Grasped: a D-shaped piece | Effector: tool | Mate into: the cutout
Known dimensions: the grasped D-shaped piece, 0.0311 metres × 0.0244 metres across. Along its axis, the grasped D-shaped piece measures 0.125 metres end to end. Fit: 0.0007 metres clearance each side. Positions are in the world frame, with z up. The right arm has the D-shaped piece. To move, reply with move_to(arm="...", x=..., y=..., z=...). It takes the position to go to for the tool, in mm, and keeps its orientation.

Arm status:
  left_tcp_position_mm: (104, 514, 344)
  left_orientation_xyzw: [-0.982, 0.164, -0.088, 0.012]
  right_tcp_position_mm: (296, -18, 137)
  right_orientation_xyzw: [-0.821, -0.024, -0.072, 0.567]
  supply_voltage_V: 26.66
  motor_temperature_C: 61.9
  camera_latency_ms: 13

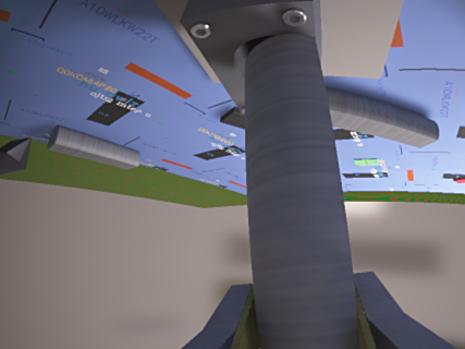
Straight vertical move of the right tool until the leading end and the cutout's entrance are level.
move_to(arm="right", x=296, y=-18, z=134)
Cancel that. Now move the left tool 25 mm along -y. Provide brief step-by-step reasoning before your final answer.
Now at (104, 514, 344)
Move by (0, -25, 0)
x: 104 + 0 = 104
y: 514 - 25 = 489
z: 344 + 0 = 344
So: move_to(arm="left", x=104, y=489, z=344)
